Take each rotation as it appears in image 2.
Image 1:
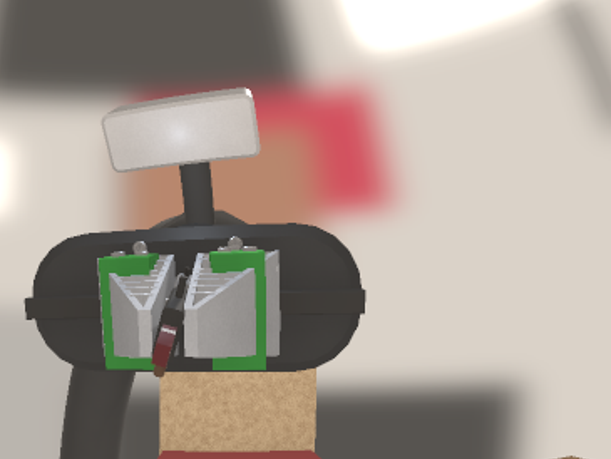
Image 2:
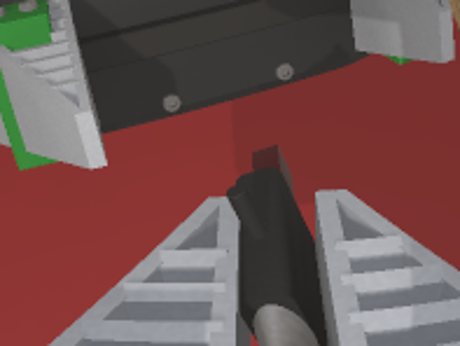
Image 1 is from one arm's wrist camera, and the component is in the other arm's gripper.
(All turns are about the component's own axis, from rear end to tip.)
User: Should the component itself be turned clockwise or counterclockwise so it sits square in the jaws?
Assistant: Clockwise
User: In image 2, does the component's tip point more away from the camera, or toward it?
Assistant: Away
